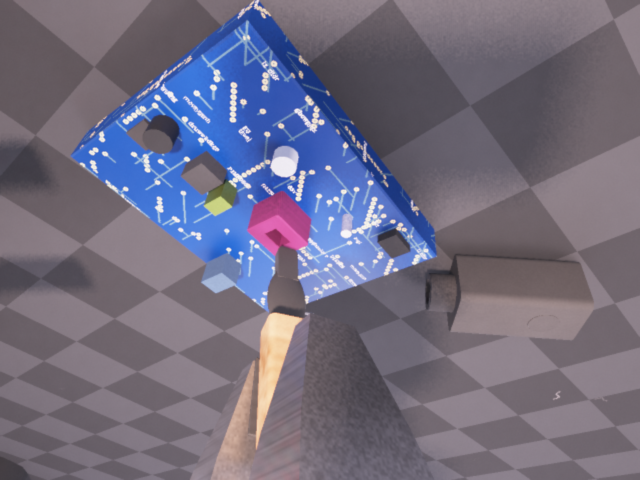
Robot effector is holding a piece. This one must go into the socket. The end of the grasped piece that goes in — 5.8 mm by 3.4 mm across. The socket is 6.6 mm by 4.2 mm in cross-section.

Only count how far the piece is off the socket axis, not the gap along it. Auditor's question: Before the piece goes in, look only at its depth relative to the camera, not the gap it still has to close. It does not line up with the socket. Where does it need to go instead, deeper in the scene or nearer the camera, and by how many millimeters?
Nearer the camera, 3 mm
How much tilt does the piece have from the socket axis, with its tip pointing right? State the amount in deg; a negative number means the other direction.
-7
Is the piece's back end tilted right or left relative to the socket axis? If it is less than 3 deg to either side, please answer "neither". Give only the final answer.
right
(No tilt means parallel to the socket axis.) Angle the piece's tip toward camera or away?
toward
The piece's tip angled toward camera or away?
away
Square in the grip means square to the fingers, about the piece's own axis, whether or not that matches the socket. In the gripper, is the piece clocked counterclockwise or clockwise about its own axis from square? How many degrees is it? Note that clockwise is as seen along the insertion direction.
counterclockwise, 9 deg
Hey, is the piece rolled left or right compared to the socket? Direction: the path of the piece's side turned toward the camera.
left
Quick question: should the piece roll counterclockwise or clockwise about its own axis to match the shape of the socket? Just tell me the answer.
clockwise
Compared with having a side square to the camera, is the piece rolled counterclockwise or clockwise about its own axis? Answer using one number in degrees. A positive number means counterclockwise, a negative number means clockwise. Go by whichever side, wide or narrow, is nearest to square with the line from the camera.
-19
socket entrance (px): [277, 238]
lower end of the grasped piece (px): [286, 250]
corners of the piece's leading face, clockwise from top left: [280, 246], [294, 249], [291, 255], [277, 252]
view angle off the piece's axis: 42 deg
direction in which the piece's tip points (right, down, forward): [-0.05, -0.66, 0.75]
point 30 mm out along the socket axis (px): [259, 327]
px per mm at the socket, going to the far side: 2.3
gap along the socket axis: 2 mm
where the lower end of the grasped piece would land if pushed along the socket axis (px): [287, 246]
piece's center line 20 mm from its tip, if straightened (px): [275, 307]
